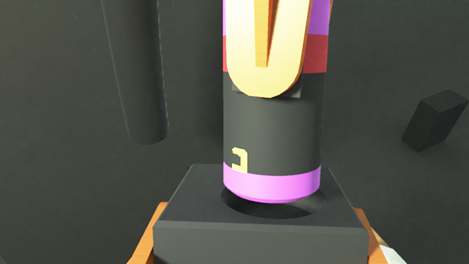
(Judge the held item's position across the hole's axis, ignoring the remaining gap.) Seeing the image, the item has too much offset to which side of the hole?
The left
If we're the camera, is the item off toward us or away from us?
toward us
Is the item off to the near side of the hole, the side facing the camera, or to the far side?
near
